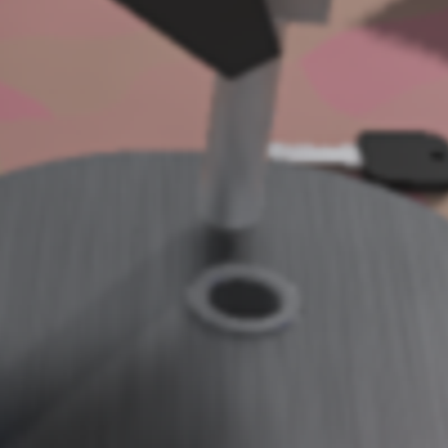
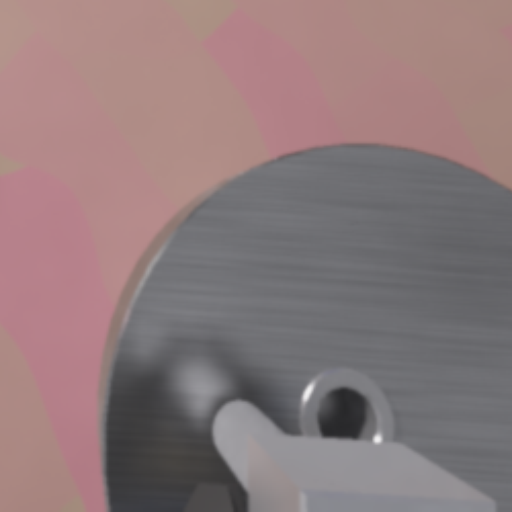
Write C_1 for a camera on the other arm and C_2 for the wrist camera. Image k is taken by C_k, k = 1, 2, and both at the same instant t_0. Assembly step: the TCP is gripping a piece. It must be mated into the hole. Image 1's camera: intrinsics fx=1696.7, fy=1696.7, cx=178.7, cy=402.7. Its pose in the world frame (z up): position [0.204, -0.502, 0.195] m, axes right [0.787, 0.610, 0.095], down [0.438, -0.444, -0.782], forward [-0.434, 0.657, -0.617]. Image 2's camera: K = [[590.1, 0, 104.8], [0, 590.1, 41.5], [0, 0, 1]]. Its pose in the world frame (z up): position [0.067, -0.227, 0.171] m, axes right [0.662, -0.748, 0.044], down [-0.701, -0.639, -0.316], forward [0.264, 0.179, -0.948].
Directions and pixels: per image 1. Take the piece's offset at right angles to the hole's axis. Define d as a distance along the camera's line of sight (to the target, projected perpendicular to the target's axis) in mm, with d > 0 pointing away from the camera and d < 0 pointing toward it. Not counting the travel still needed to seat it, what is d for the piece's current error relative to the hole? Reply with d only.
23.3
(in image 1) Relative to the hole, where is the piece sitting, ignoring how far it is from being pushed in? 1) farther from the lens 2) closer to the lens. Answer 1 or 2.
1
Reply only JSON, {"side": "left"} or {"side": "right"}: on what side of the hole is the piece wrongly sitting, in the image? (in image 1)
{"side": "left"}
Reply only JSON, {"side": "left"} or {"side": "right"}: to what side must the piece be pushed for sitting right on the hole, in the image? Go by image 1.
{"side": "right"}
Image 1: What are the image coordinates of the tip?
(228, 210)
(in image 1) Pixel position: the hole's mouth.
(244, 296)
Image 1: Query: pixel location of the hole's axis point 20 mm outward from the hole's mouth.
(258, 196)
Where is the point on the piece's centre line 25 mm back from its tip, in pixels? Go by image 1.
(245, 88)
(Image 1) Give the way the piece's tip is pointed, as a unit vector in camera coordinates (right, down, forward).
[-0.10, 0.77, 0.63]
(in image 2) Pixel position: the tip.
(240, 432)
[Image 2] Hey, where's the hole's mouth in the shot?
(348, 422)
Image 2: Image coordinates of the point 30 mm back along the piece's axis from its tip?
(292, 491)
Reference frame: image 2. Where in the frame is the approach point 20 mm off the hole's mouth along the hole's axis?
(397, 455)
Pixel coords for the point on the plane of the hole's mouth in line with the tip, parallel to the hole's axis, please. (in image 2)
(237, 428)
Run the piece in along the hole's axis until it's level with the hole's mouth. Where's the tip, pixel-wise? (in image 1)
(227, 221)
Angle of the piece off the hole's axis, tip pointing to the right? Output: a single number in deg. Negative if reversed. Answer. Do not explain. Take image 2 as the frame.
-0.7
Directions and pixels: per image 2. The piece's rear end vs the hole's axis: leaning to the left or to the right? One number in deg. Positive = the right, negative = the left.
0.7
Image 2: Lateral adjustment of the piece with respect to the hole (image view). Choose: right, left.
Right
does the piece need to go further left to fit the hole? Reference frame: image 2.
no
